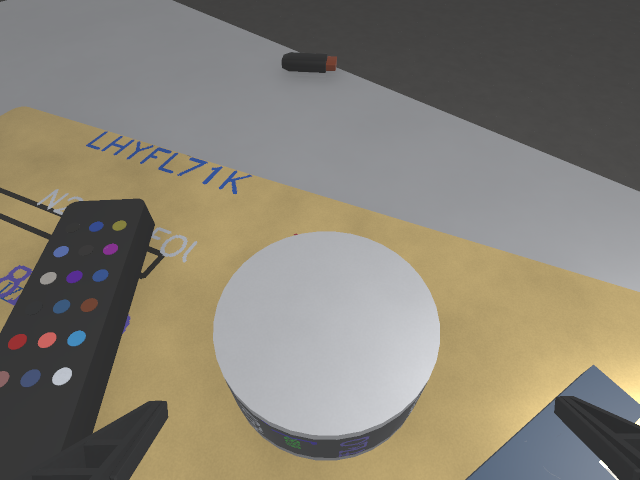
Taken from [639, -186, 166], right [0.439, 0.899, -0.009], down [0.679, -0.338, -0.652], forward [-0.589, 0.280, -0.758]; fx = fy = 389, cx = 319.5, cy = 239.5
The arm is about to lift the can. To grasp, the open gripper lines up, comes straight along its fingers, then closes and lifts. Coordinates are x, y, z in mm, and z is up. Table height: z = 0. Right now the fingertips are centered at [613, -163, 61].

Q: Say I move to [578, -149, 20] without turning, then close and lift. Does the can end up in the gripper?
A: Yes.

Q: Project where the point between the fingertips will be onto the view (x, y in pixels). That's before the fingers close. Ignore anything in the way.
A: [338, 341]

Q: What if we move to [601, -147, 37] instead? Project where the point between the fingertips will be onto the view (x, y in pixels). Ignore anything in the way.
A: [378, 373]

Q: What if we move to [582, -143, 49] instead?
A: [364, 306]

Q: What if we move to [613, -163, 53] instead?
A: [359, 415]

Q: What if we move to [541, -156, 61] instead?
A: [281, 217]

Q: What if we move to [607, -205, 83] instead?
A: [167, 435]
